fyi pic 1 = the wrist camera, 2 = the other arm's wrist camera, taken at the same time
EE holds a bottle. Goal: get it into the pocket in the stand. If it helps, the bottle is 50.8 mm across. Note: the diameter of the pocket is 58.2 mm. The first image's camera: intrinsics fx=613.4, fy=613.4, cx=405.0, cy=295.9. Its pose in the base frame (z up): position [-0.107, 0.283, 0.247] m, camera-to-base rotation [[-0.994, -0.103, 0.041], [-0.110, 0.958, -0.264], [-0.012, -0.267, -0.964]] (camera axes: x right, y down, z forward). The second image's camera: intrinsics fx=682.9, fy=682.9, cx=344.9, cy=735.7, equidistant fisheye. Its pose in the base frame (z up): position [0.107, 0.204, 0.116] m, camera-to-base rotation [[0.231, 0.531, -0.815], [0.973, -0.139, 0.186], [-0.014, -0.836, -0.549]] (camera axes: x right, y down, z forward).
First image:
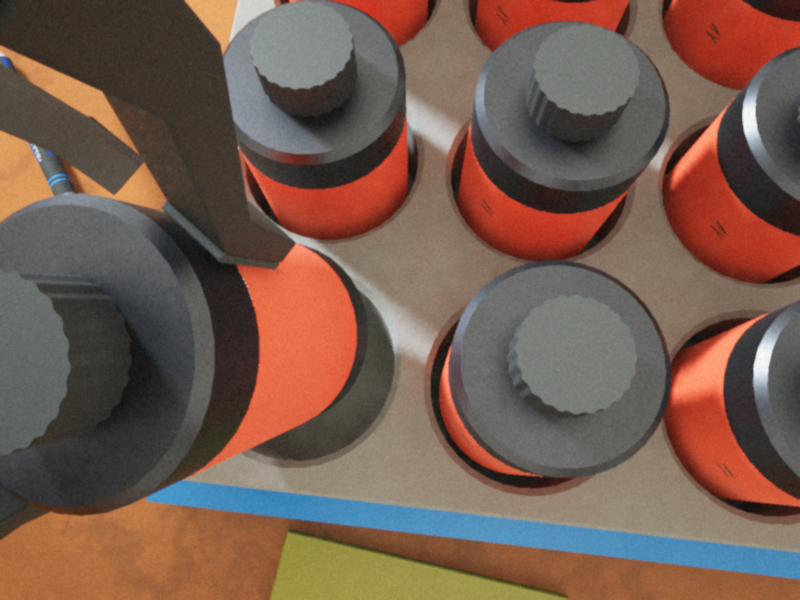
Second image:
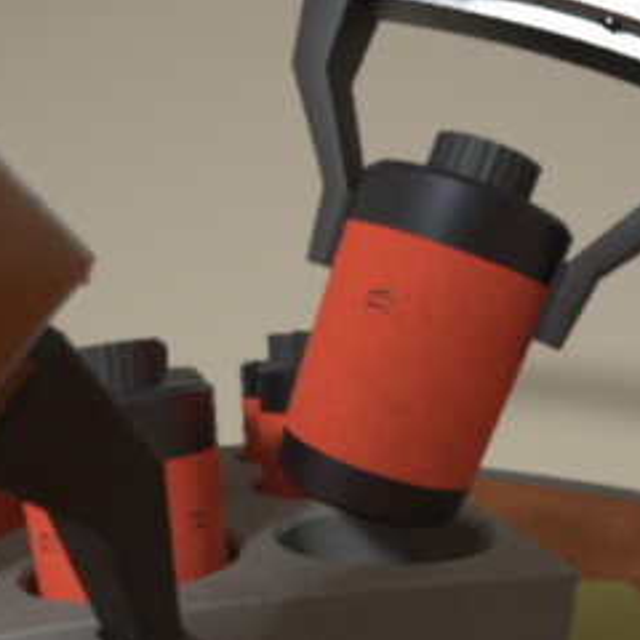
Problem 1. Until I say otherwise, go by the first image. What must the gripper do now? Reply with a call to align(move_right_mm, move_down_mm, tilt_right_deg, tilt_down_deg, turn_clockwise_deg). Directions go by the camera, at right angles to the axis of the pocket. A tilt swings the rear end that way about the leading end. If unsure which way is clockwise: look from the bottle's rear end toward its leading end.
align(1.8, 6.3, 13, -14, 0)
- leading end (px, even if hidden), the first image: (285,332)
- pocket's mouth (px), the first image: (298,361)
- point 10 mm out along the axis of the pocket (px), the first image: (292,355)
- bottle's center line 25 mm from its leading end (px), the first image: (241,336)
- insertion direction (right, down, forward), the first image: [0.01, 0.27, 0.96]
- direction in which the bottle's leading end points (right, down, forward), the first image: [0.23, 0.01, 0.97]
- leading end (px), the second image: (366,487)
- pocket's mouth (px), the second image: (385,529)
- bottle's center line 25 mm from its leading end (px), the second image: (396,401)
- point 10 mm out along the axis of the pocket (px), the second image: (385,494)
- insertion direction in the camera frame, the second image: [0.01, 0.84, 0.55]
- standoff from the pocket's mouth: 12.9 mm
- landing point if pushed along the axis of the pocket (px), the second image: (366,533)
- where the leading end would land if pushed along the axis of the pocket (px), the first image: (293,341)
